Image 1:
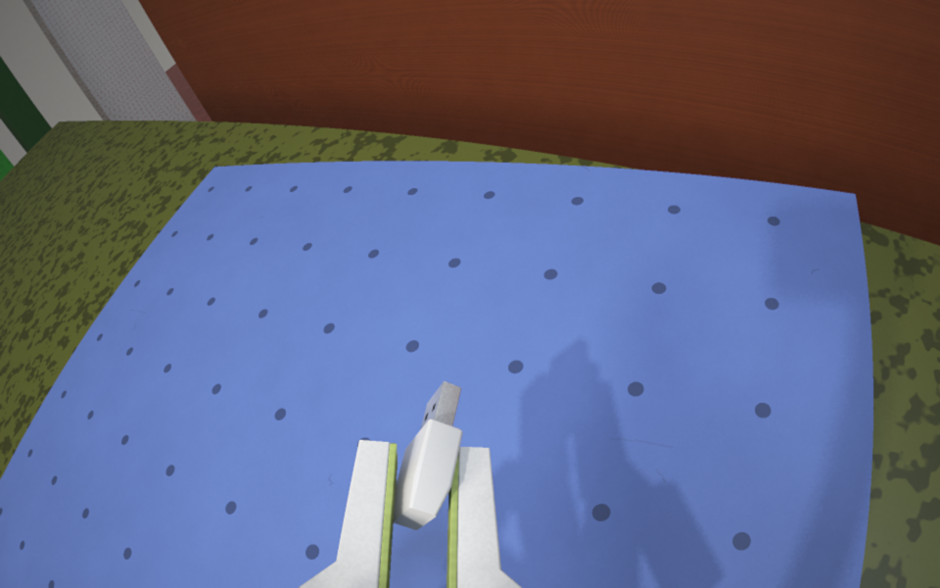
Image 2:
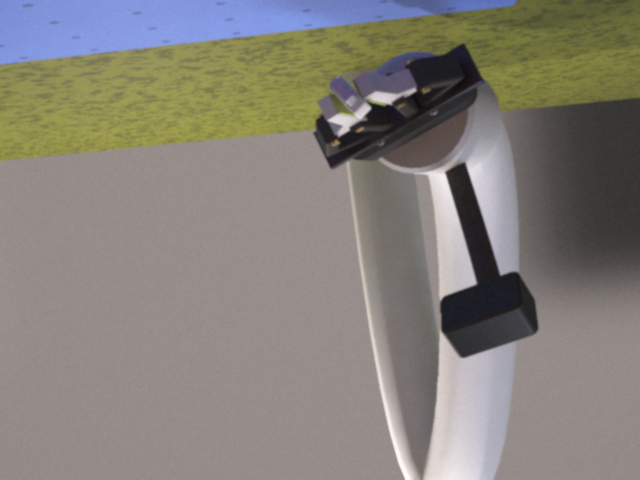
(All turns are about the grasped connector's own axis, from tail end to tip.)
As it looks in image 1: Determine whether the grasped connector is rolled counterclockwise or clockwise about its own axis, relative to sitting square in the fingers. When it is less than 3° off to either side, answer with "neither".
Clockwise
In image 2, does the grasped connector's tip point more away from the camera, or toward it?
Toward
